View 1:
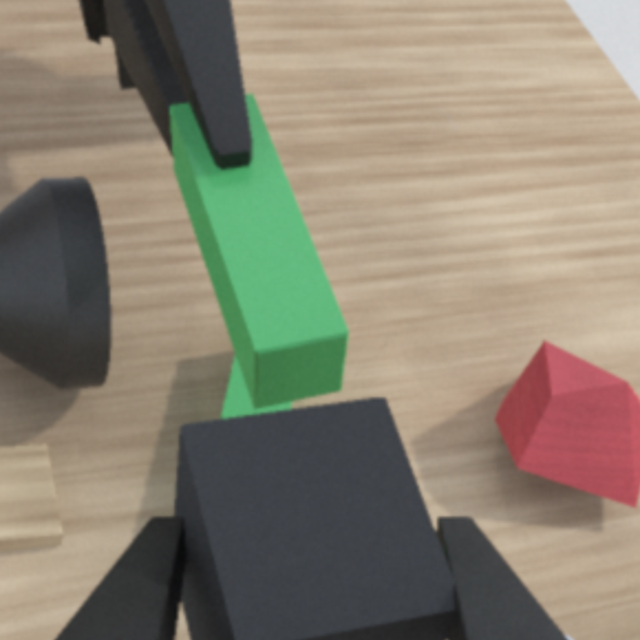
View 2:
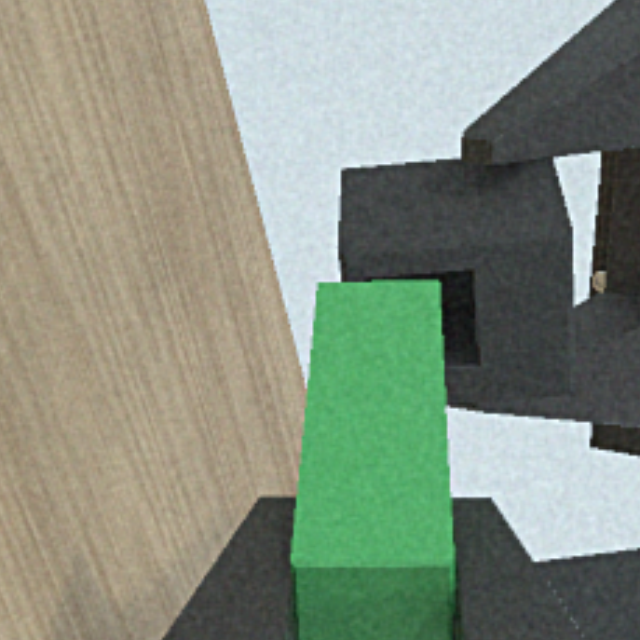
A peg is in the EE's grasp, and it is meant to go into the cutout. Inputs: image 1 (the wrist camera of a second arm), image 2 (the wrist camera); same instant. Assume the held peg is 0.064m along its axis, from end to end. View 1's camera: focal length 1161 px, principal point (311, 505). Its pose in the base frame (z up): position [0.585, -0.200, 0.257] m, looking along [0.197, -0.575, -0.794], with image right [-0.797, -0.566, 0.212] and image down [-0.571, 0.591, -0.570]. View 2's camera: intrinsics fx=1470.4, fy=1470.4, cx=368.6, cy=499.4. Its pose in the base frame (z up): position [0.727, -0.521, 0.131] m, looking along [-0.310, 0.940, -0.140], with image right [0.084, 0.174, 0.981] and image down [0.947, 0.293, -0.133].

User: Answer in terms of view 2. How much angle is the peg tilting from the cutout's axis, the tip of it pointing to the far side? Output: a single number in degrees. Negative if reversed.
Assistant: -1
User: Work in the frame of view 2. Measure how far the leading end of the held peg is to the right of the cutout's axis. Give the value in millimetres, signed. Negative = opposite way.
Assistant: -6.7
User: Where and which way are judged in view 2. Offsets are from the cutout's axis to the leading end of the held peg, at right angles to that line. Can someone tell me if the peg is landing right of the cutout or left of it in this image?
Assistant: It's landing left of it.
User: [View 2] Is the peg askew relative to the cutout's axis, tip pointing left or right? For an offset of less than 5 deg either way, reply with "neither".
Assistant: neither
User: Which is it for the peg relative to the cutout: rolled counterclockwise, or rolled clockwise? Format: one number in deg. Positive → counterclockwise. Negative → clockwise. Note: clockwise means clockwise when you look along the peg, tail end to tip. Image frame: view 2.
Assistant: -4
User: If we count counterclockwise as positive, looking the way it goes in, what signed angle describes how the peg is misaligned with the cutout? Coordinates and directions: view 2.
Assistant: -4°
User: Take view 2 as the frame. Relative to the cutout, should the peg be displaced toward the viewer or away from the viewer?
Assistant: Away from the viewer
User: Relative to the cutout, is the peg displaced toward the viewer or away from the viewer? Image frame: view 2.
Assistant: Toward the viewer
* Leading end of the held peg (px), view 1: (301, 373)
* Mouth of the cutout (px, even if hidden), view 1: (273, 496)
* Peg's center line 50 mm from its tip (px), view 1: (229, 179)
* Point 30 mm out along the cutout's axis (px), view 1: (229, 350)
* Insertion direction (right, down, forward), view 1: [0.26, 0.84, -0.48]
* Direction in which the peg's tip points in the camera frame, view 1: [0.29, 0.83, -0.49]
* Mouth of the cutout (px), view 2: (423, 323)
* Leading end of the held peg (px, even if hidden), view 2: (379, 333)
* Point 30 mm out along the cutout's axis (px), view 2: (428, 417)
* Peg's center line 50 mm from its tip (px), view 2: (375, 545)
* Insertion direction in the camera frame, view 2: [0.00, -0.55, 0.83]
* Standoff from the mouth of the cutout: 27.6 mm
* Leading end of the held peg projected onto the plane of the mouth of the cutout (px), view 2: (379, 253)
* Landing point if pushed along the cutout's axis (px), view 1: (343, 503)
